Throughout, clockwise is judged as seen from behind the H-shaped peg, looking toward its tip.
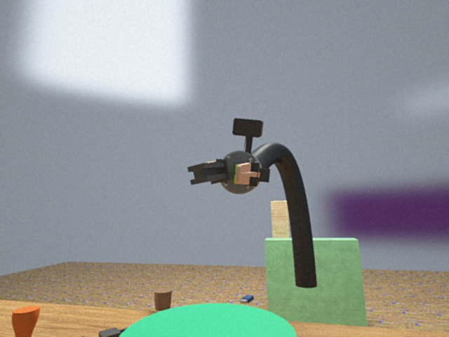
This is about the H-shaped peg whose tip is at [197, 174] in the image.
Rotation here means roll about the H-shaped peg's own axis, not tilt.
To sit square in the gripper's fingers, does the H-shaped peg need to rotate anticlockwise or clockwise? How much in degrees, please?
19° anticlockwise

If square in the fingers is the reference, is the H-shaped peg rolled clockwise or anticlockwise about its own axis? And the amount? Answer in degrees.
19° clockwise
